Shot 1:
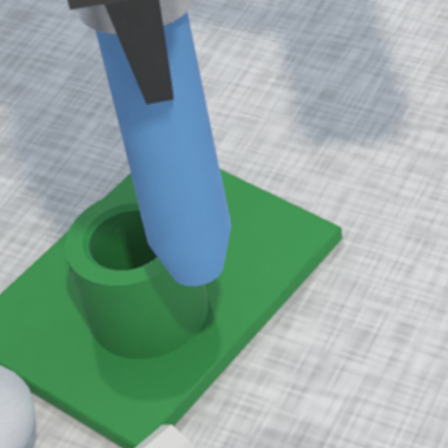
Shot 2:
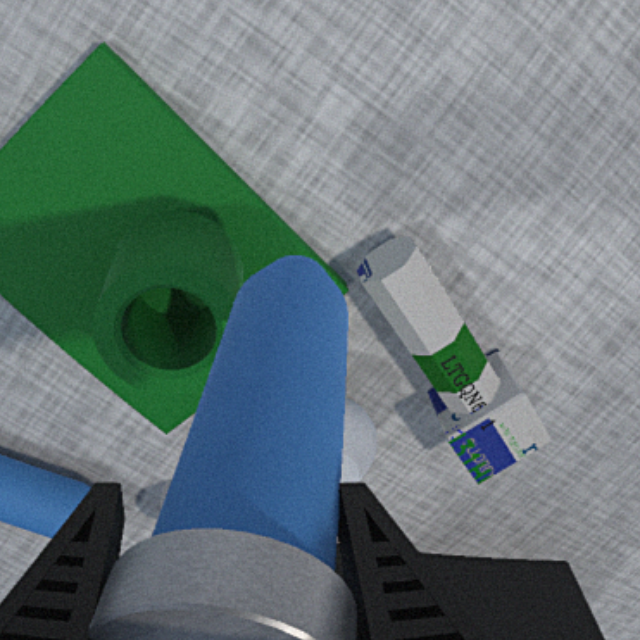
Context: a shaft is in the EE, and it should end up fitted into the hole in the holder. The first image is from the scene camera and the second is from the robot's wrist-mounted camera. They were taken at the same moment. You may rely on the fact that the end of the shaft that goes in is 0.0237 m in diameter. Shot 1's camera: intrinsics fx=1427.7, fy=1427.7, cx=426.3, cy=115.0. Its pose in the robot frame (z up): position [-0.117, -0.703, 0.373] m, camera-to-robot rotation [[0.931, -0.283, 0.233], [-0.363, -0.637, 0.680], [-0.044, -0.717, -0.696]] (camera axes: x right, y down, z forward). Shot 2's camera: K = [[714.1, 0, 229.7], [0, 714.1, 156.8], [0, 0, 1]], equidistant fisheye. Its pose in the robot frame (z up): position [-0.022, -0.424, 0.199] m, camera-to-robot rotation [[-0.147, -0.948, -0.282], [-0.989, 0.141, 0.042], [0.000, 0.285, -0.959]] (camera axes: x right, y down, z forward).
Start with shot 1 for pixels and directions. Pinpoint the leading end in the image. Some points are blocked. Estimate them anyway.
[197, 268]
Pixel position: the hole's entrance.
[127, 236]
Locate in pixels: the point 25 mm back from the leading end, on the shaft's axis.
[182, 200]
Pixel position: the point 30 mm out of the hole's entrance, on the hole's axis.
[108, 169]
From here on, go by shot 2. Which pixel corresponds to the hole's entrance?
[168, 333]
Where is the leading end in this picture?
[296, 285]
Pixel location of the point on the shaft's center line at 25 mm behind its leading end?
[285, 343]
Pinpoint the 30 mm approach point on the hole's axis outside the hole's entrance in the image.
[157, 403]
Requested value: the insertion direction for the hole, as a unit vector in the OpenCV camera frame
[0.00, -0.28, 0.96]
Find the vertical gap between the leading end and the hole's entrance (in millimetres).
13.3 mm
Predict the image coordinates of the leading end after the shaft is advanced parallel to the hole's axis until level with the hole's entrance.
[291, 260]
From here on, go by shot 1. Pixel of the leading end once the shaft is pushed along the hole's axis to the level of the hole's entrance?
[204, 297]
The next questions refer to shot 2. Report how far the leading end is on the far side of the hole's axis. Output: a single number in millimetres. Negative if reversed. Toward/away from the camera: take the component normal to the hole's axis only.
-20.6
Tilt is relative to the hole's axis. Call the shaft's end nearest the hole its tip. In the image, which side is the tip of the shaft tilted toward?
Right
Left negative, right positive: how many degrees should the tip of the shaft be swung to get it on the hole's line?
-9.5°
